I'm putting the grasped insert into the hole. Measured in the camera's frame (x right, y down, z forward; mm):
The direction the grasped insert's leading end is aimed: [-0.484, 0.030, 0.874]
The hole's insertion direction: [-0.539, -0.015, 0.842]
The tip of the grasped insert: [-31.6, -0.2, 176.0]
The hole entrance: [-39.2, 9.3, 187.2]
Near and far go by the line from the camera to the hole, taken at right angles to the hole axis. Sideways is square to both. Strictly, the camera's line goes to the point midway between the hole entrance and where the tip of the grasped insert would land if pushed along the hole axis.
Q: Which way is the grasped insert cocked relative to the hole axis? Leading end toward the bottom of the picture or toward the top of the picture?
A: Down
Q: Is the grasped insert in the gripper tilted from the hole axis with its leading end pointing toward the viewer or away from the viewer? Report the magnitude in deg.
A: 4° away
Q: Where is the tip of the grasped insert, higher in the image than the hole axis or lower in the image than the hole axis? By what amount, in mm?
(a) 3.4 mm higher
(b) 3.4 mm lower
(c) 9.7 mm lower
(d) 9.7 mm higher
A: d
